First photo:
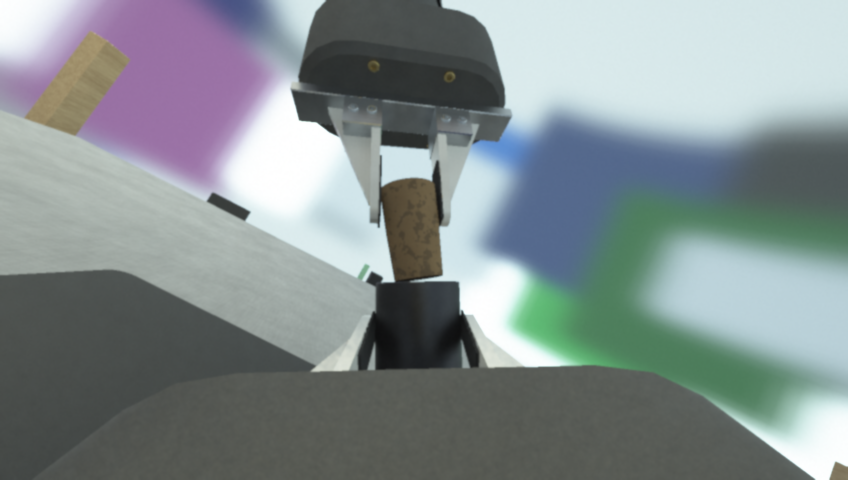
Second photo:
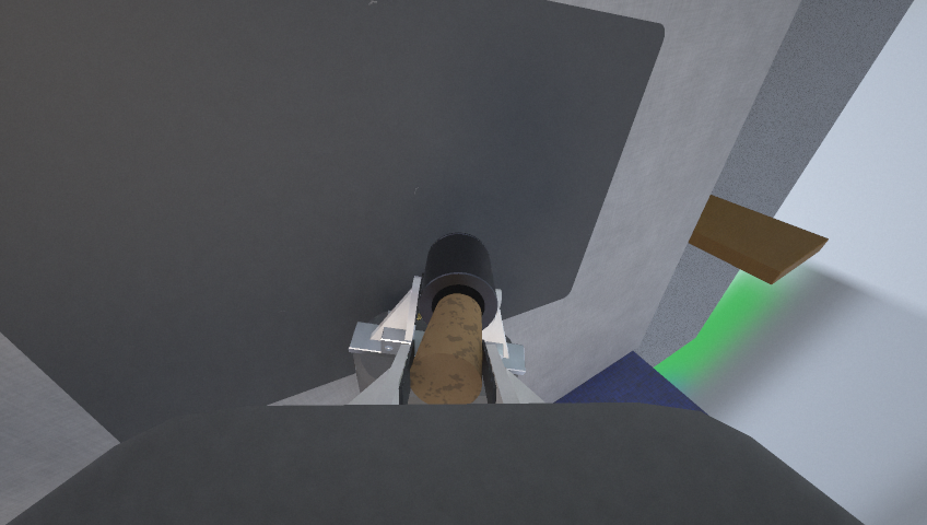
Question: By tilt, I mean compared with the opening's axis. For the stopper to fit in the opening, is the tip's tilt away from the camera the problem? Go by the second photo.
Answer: Yes
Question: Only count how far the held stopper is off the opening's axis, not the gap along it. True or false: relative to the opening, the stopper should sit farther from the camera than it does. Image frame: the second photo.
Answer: False
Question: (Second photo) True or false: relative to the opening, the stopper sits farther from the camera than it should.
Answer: True
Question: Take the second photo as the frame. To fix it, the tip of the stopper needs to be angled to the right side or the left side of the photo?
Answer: It needs to be angled to the left side.
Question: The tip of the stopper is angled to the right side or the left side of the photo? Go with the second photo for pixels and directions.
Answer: It is angled to the right side.
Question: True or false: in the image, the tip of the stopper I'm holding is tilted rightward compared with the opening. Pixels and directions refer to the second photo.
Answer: True
